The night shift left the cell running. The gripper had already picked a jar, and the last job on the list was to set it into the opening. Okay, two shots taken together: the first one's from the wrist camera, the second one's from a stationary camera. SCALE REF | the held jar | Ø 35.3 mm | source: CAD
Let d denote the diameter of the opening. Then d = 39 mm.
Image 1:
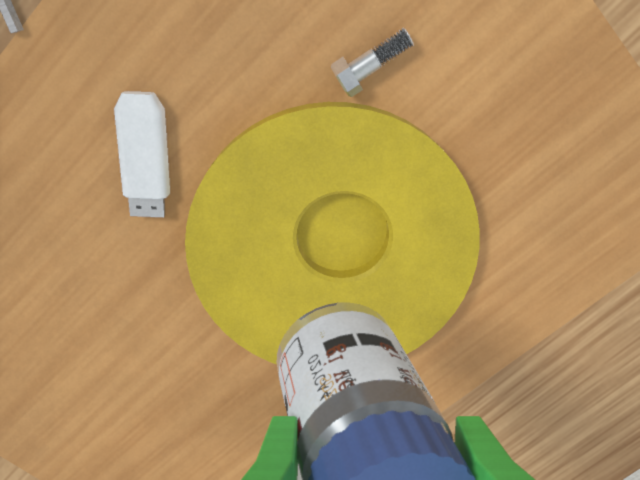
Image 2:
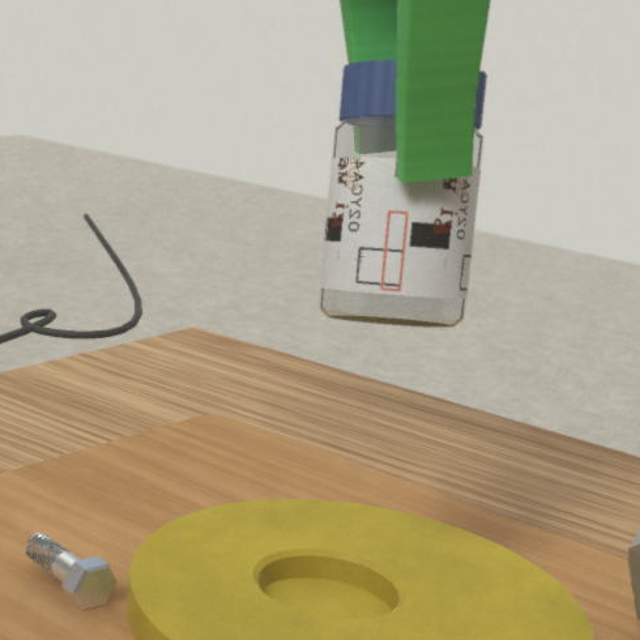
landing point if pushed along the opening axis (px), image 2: (345, 593)
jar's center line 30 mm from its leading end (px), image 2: (402, 195)

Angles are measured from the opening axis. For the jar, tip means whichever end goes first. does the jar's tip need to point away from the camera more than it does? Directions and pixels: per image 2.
yes
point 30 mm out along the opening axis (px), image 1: (347, 271)
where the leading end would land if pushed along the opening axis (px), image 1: (327, 245)
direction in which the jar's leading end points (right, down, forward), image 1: [-0.20, -0.39, 0.90]
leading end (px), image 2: (390, 321)

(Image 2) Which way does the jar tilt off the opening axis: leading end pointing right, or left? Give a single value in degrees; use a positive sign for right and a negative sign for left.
4

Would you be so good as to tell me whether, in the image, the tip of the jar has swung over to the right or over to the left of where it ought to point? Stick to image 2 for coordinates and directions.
It has swung 4° over to the right.
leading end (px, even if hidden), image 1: (334, 351)
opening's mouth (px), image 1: (342, 238)
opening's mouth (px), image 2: (329, 581)

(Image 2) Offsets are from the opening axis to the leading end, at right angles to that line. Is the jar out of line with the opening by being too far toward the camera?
Yes

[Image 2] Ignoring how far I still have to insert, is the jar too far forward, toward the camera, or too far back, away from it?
It's too far forward.

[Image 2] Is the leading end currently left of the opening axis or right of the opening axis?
right

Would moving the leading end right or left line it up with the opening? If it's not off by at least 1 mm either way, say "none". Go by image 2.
left
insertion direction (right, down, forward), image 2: [-0.11, 0.92, 0.37]
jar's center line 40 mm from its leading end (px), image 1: (374, 450)
